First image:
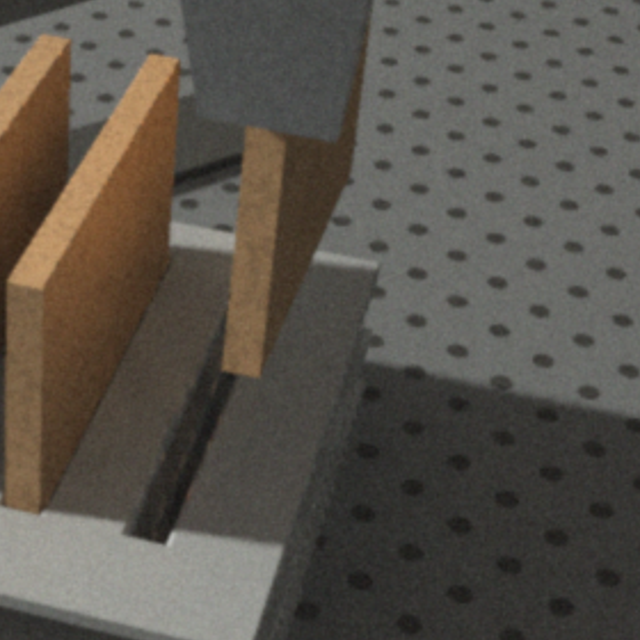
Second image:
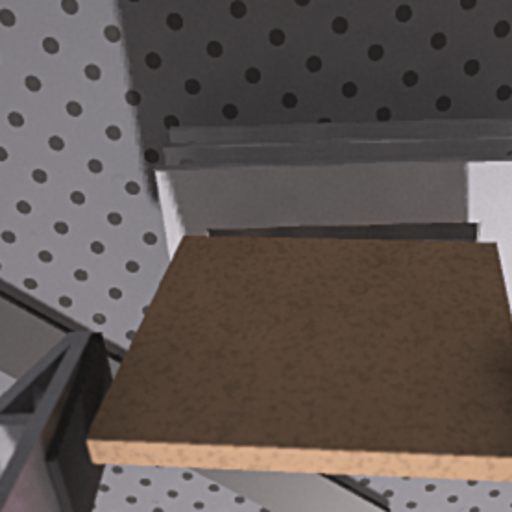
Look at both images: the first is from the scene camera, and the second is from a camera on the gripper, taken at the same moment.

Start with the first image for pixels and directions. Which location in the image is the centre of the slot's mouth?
(208, 392)
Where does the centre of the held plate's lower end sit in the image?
(293, 261)
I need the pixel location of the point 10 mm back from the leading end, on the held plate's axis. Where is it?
(300, 201)
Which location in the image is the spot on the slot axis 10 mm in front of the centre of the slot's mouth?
(212, 341)
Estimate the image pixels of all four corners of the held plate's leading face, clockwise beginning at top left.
(320, 166), (351, 172), (259, 379), (221, 371)
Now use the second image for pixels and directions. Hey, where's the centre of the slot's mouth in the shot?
(343, 237)
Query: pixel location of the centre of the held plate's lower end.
(337, 249)
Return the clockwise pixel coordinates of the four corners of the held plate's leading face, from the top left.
(183, 235), (496, 241), (493, 263), (186, 256)
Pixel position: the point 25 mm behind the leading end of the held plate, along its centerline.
(328, 312)
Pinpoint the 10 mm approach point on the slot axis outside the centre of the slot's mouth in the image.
(345, 256)
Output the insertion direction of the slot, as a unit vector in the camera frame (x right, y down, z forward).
[-0.03, -0.60, 0.80]
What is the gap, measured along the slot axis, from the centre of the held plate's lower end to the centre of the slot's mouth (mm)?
26
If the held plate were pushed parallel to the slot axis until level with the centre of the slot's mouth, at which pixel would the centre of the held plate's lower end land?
(333, 197)
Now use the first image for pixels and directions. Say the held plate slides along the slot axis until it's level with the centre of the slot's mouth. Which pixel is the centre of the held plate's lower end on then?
(279, 397)
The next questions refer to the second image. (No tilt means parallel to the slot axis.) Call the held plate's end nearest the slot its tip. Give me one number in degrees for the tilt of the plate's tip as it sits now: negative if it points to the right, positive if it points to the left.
-6°
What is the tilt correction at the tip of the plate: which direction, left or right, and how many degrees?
Left, 6°
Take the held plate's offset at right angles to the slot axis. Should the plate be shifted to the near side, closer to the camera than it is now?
No
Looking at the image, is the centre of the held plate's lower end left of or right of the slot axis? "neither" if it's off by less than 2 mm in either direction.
neither
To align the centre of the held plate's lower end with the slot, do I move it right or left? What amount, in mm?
2 mm right
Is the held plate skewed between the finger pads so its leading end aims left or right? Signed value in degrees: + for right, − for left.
+6
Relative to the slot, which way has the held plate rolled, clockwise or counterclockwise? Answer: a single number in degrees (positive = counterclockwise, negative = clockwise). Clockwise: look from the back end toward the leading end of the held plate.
0
